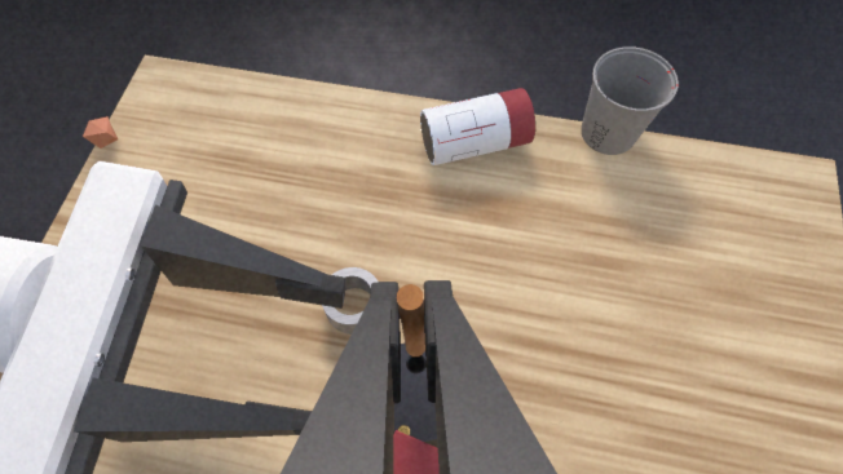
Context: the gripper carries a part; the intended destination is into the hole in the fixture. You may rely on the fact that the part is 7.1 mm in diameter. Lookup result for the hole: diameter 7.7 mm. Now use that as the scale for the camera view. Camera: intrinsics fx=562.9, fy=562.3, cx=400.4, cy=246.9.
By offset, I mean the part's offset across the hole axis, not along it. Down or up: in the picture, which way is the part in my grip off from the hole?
down
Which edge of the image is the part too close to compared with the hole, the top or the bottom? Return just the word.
bottom
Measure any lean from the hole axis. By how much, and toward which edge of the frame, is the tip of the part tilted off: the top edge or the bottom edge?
3° toward the top edge
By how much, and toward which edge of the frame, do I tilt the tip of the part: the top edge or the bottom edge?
3° toward the bottom edge
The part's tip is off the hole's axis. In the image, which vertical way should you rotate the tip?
Down
